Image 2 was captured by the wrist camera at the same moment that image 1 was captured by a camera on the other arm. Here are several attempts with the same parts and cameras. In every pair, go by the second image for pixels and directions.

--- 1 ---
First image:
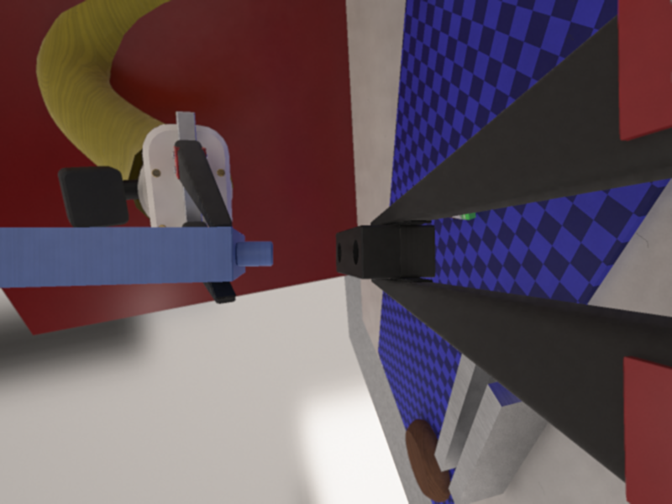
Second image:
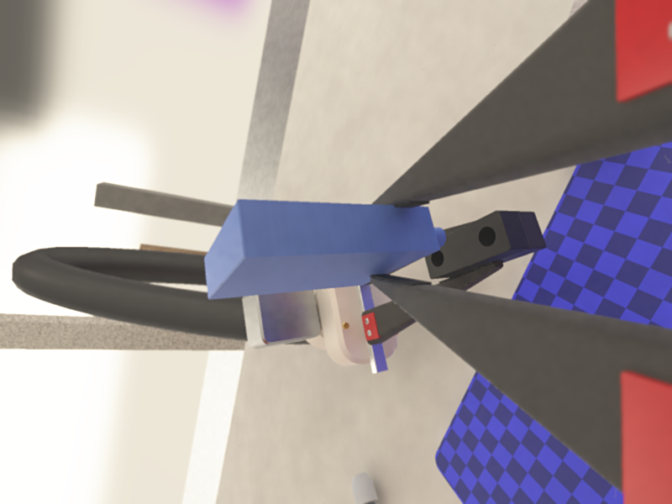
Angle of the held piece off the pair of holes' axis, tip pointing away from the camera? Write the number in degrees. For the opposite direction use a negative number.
0.1
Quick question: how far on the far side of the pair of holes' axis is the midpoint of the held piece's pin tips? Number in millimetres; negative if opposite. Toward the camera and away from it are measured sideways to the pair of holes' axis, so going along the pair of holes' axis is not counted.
0.0
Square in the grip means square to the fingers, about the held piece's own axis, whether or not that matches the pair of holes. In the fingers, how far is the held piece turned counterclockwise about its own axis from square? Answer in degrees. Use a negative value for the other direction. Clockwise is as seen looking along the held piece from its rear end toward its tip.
18.5

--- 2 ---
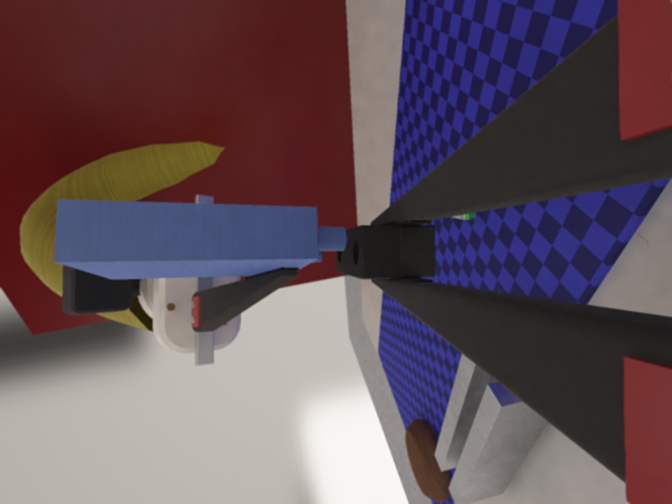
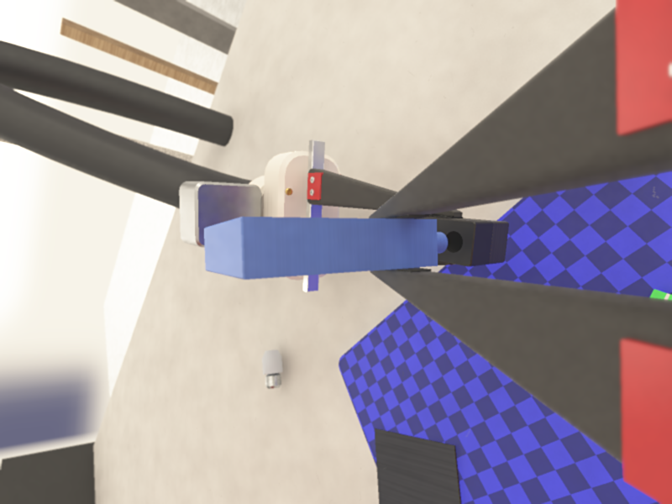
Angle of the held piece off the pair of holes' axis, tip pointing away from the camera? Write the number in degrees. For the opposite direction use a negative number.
-7.4
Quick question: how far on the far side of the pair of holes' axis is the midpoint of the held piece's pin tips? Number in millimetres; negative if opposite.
0.2
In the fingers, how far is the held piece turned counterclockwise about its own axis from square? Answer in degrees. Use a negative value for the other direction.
0.0

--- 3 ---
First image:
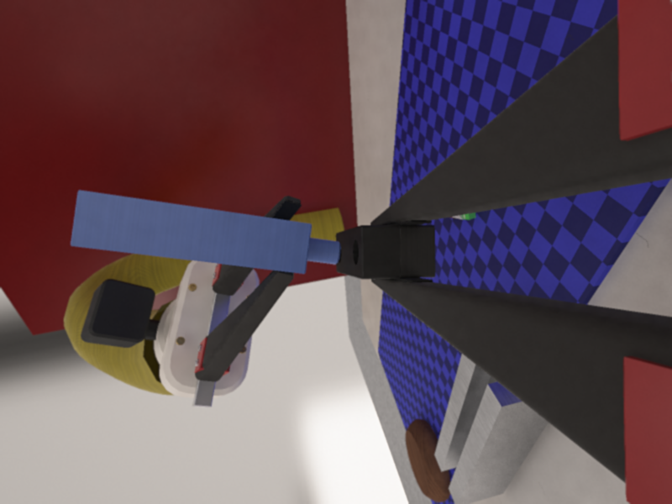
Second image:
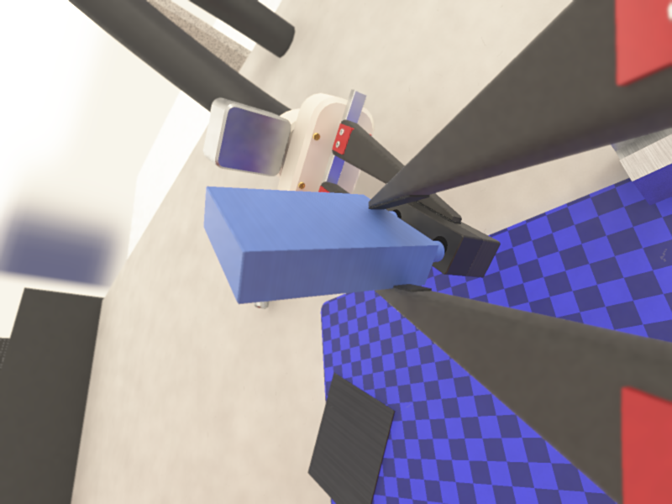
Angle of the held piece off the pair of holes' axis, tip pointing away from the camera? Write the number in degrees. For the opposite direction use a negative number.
-2.9
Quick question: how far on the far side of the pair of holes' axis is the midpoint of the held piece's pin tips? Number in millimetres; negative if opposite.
-4.4
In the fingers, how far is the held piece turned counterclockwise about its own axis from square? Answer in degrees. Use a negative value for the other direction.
-27.4

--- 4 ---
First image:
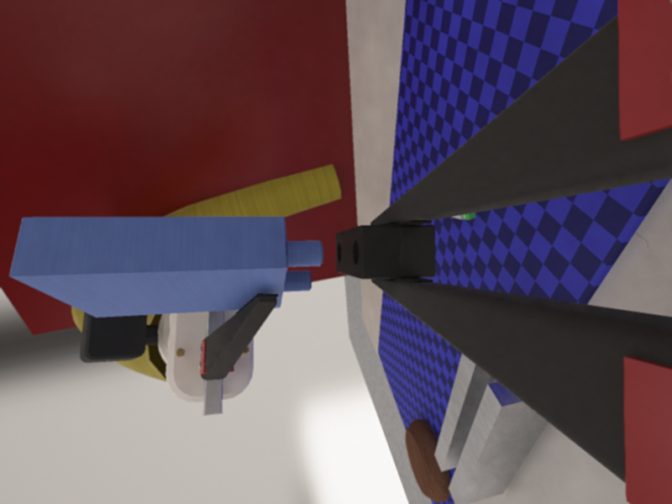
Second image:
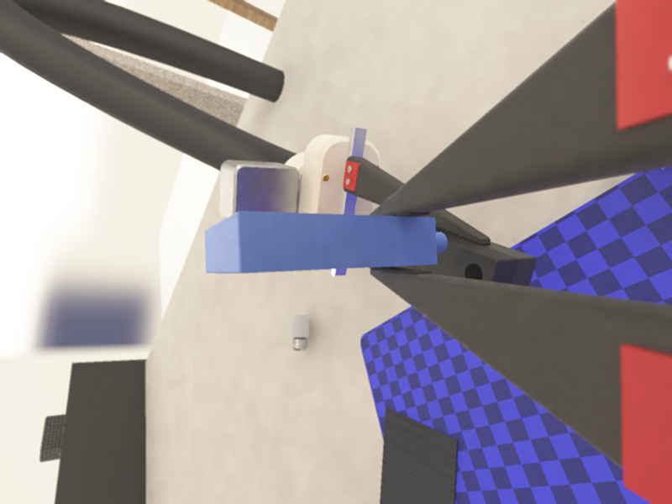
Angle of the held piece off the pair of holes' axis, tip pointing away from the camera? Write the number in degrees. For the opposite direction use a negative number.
-1.2
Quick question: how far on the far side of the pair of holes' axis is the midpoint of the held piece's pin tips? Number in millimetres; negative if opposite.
4.2
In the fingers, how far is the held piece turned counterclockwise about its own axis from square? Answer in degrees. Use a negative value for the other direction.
2.8
